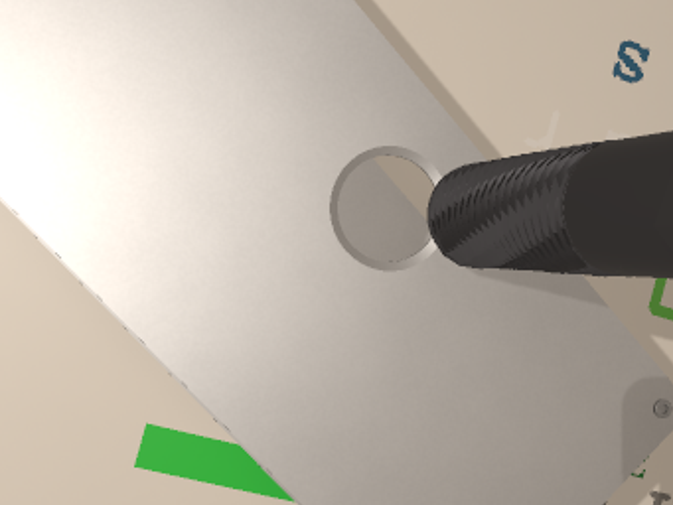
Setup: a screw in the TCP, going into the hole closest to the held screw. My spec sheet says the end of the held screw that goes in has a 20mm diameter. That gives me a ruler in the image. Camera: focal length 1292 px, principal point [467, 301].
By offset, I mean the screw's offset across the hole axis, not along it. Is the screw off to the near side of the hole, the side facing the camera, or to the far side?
far
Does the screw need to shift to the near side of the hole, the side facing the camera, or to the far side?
near
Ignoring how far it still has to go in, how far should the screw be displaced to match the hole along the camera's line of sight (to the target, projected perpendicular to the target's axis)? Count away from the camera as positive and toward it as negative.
-11.9 mm
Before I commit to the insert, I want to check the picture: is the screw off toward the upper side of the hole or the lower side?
It's off toward the lower side in the picture.
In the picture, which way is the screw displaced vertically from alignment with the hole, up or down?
Down
